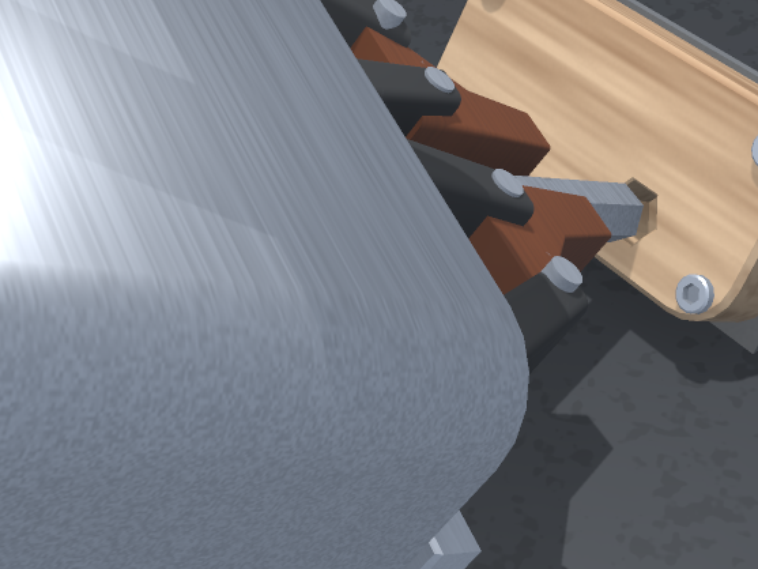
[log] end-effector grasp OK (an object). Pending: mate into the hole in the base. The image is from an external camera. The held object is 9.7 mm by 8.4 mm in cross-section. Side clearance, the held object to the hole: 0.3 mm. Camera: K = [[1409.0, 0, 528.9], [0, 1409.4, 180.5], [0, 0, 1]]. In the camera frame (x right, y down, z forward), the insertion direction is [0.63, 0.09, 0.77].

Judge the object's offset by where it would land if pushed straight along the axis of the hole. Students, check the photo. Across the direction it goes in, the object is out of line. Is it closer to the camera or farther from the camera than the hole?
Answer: Farther
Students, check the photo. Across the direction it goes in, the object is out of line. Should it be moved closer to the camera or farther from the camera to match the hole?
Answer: Closer
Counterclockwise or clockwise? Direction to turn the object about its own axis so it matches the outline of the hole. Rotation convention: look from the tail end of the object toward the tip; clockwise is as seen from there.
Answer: counterclockwise
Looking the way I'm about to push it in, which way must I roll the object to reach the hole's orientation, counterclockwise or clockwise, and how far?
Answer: Counterclockwise, 16.3°.
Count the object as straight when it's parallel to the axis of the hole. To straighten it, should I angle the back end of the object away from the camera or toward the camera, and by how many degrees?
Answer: Away from the camera, 4.5 degrees
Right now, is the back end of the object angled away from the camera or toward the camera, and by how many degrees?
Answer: Toward the camera, 4.5 degrees
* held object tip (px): [618, 212]
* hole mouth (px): [631, 212]
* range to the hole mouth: 22.3 cm
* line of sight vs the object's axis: 31.0°
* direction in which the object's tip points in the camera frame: [0.57, 0.04, 0.82]
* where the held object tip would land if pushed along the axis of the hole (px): [624, 213]
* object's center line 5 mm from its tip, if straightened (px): [599, 210]
